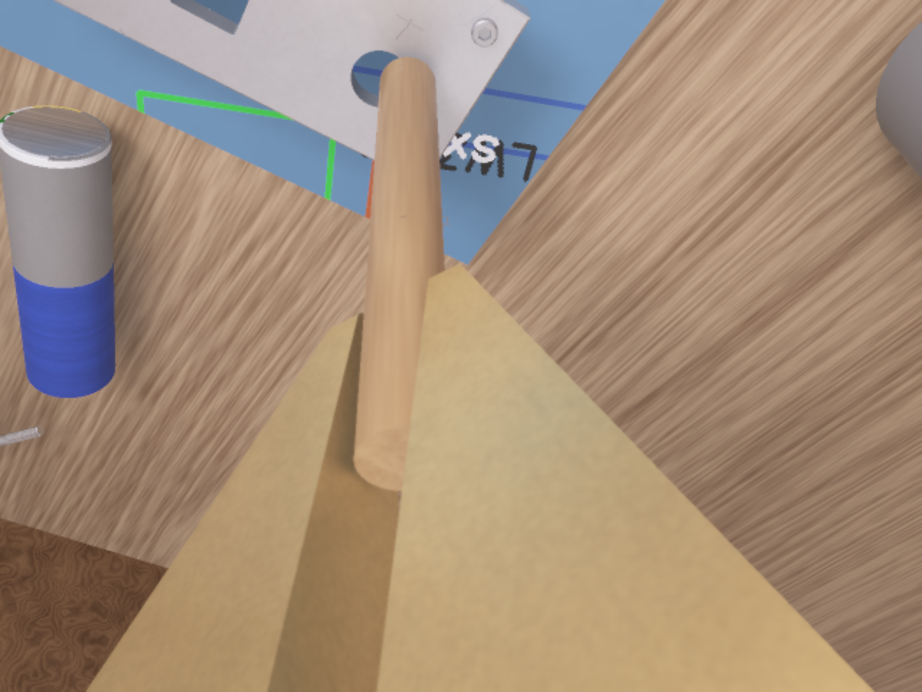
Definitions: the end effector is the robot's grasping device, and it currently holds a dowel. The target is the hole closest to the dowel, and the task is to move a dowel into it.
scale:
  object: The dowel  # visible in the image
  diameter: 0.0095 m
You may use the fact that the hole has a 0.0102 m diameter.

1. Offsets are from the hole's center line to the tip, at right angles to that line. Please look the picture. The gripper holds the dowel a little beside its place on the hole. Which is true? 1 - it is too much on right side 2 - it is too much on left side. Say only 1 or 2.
1
